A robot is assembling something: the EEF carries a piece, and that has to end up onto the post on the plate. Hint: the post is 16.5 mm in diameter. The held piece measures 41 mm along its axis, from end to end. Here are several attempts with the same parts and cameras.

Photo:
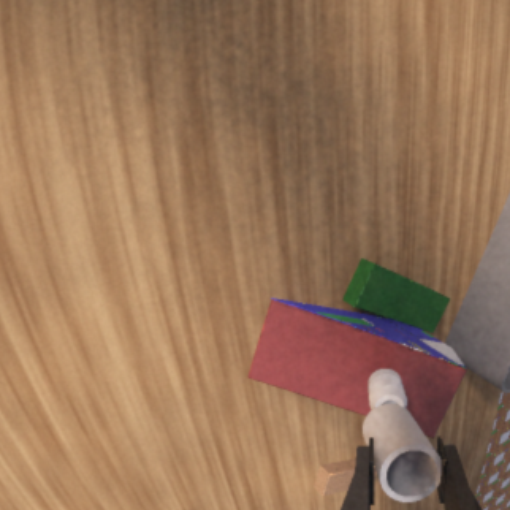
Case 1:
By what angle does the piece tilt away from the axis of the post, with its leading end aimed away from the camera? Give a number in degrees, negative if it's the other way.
+3

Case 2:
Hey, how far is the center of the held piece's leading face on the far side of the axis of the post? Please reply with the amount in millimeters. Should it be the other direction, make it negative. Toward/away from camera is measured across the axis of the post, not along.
+2

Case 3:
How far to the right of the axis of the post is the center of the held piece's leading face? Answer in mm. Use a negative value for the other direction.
-2

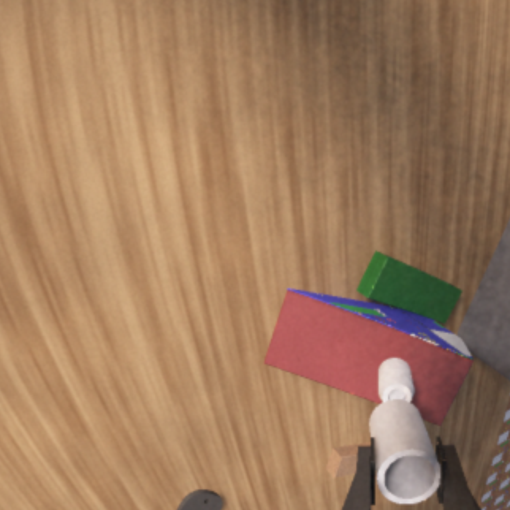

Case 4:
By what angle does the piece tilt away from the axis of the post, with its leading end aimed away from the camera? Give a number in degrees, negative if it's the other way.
+2

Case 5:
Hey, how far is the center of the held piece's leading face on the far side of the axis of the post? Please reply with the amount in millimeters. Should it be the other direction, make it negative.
0

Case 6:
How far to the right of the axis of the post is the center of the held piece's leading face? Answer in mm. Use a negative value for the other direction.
-2
